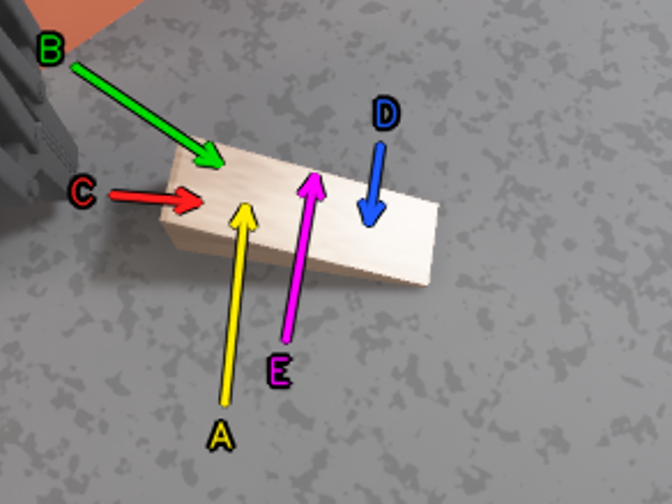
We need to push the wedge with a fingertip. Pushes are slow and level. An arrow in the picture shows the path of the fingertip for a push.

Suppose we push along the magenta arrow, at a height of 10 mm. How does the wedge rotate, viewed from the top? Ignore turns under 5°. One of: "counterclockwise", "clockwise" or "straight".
counterclockwise
